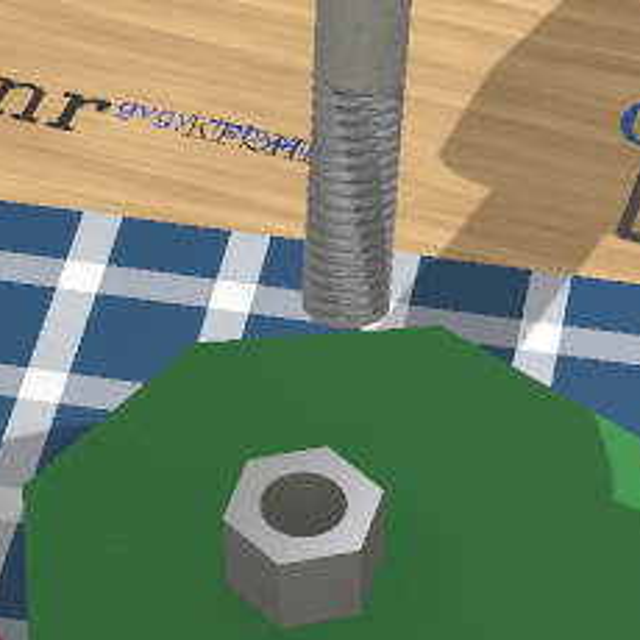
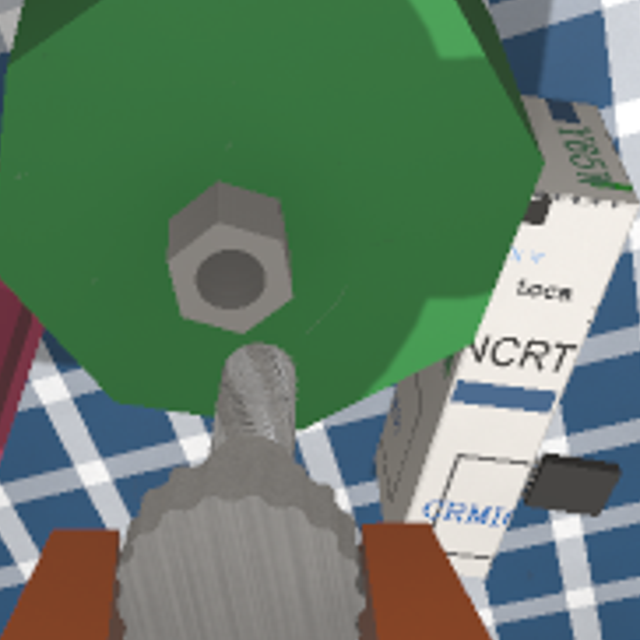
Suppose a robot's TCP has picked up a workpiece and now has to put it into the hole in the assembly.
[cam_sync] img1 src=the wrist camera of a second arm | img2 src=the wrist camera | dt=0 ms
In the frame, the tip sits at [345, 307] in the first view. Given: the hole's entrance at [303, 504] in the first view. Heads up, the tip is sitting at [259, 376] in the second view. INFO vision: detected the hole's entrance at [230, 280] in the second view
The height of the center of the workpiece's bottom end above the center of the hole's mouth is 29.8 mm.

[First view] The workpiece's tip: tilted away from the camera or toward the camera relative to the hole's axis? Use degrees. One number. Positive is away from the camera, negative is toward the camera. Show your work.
If it were straight, the workpiece would be seen about 46° from end-on
It's seen about 61° from end-on
Its back end leans 61 - 46 = 15° away from the camera, so its tip points toward the camera
Answer: -15

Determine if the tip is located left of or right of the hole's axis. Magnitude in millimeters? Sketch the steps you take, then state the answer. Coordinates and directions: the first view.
Tip at [345, 307], hole at [303, 504]
Gap along the axis ≈ 29.8 mm
Pushed straight in, it lands at [345, 490]
Its miss has a component of 42.5 px right
Scale that way ≈ 8.3 px/mm
Offset = 42.5 / 8.3 = 5.1 mm
Answer: Right, 5.1 mm

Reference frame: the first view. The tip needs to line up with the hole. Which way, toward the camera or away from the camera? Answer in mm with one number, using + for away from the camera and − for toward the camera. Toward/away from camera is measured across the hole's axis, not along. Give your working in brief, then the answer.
The first view: tip at [345, 307], hole at [303, 504]
The second view: tip at [259, 376], hole at [230, 280]
Let g be the gap along the axis, d the offset away from the first view's camera, and s the offset to the right in the first view
s ≈ 5.1 mm
In the first view it looks 21.6 mm out along the axis: 0.67 g + 0.74 d - 0.01 s = 21.6
In the second view it looks 12.5 mm out along the axis: 0.54 g - 0.74 d - 0.39 s = 12.5
Solving: g = 29.9 mm, d = 2.2 mm
Answer: -2.2

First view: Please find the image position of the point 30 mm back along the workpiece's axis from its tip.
[360, 49]

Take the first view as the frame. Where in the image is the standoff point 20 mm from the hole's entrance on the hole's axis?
[300, 385]

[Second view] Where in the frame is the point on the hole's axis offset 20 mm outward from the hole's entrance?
[232, 359]

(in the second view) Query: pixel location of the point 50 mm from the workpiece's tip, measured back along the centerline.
[241, 575]

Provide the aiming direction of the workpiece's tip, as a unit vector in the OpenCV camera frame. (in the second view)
[0.08, -0.50, 0.86]

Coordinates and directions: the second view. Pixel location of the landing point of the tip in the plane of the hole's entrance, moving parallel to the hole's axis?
[254, 253]

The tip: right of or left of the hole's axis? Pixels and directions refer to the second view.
Right

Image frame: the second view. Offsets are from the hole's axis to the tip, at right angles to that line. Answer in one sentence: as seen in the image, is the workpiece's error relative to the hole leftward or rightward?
Its error is rightward.
